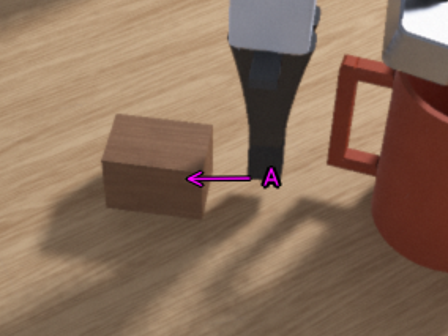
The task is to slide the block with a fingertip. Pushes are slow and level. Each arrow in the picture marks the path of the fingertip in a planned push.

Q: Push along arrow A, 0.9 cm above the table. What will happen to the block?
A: It slides along with almost no turn.
